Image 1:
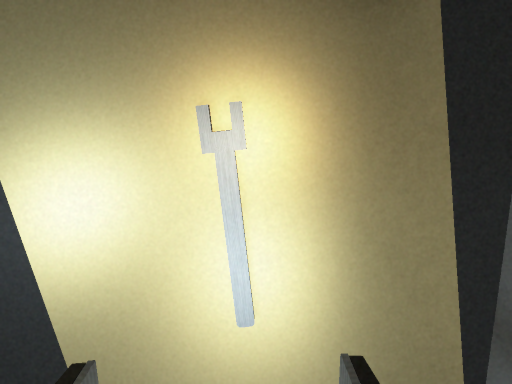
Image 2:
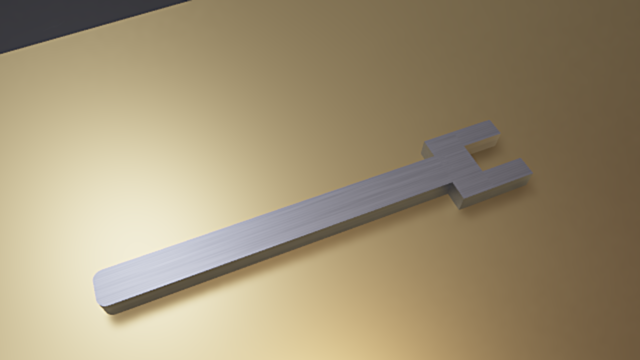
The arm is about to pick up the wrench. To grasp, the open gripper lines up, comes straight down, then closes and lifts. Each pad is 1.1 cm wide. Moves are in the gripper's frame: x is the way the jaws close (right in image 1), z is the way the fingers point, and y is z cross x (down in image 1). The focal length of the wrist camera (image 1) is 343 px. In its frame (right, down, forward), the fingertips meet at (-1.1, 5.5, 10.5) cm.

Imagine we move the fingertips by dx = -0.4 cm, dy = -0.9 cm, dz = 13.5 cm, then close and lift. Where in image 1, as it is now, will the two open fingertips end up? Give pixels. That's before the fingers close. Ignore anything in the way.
(174, 217) and (282, 215)

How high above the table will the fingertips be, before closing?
1.1 cm

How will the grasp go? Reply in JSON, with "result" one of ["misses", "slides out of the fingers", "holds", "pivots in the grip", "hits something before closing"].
{"result": "misses"}

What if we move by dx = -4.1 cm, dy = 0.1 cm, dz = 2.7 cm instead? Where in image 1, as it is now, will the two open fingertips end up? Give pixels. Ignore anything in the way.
(21, 326) and (215, 321)

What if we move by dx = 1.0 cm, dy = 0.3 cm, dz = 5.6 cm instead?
(170, 290) and (328, 287)

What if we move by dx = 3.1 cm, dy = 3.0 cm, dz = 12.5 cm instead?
(226, 276) and (334, 273)

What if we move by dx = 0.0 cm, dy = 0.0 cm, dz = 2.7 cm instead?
(128, 323) and (321, 318)
